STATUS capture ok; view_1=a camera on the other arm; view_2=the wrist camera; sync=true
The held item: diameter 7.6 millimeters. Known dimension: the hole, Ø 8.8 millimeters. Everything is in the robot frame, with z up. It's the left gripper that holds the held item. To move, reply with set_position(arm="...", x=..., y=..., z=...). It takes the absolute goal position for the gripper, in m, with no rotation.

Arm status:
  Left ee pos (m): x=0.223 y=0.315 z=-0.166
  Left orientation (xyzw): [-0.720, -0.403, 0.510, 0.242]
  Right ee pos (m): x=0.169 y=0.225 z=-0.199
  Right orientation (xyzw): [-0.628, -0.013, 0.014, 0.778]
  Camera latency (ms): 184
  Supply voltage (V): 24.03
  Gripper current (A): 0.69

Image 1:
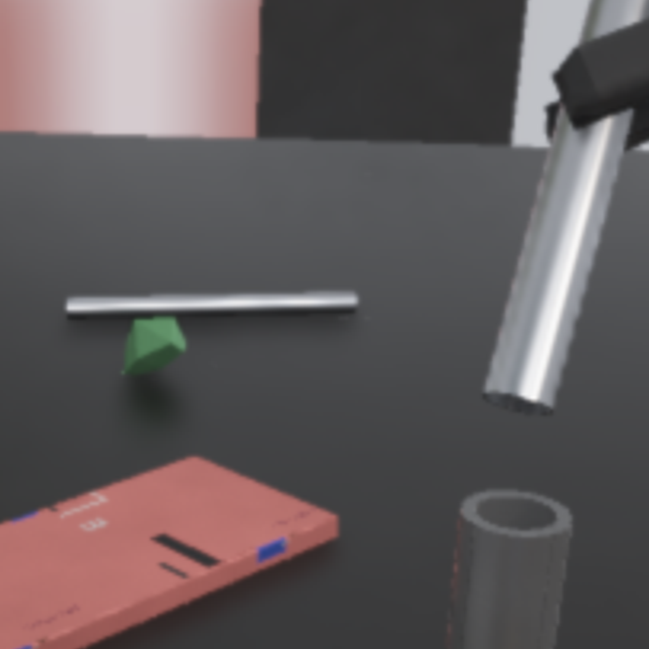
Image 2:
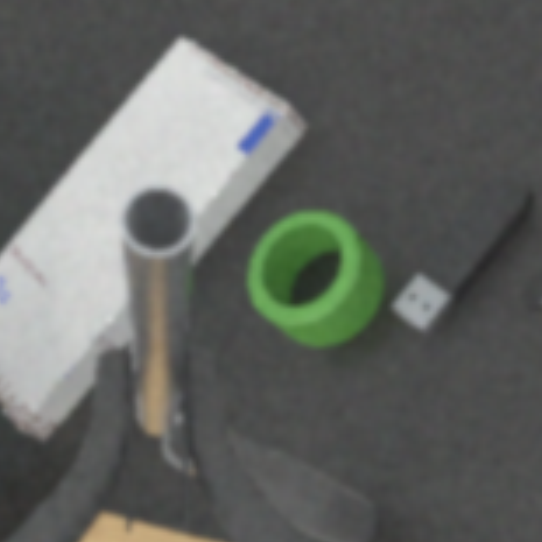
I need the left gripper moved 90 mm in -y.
set_position(arm="left", x=0.223, y=0.225, z=-0.166)
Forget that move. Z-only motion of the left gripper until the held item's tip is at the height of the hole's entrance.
set_position(arm="left", x=0.223, y=0.315, z=-0.178)
